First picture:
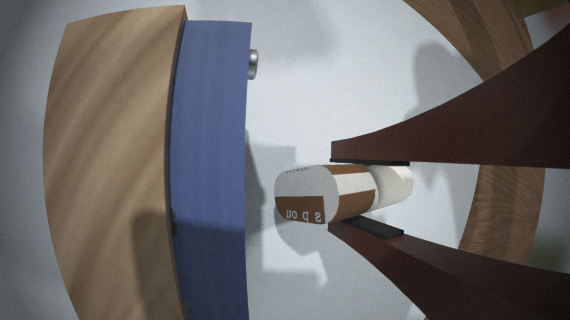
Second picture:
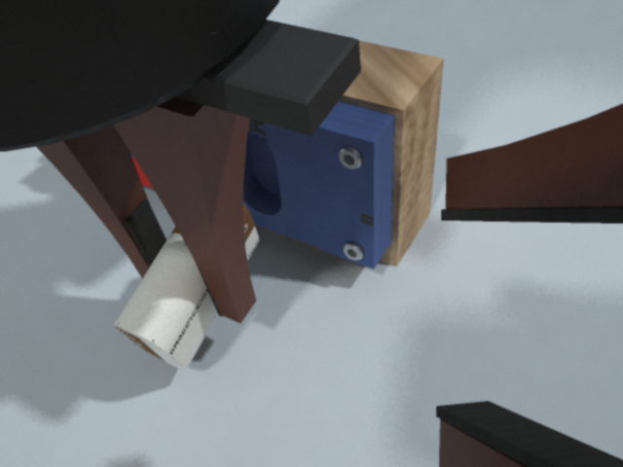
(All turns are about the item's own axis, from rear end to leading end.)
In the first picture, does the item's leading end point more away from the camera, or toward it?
Toward

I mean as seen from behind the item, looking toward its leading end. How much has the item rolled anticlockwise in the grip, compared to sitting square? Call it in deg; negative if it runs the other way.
-10
